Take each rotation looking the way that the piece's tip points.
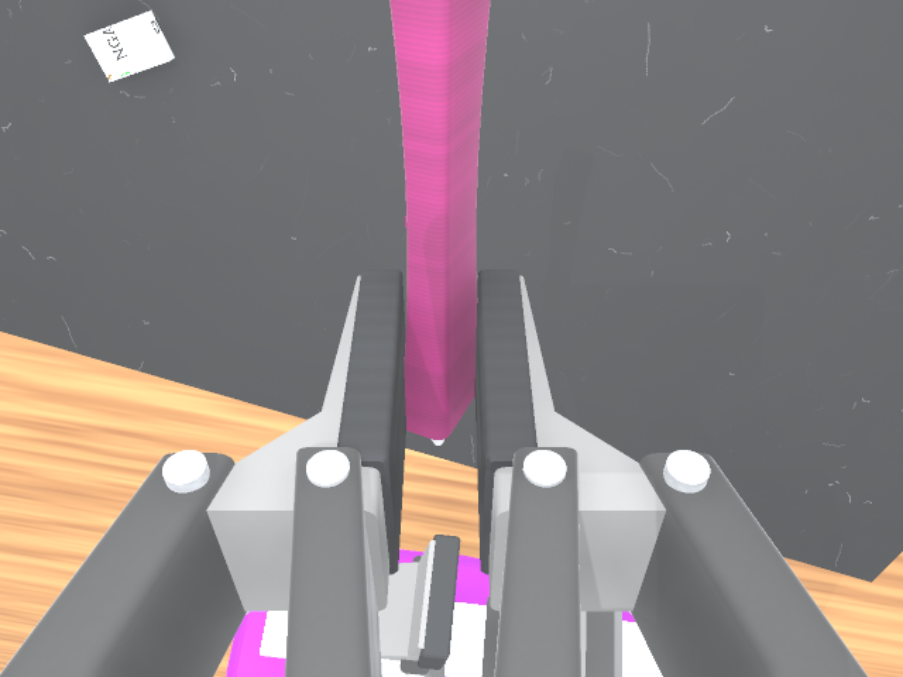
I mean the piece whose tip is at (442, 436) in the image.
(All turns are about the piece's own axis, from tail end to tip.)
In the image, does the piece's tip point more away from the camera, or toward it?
Away

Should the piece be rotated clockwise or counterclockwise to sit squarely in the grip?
Counterclockwise

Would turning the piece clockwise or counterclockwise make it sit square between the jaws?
Counterclockwise
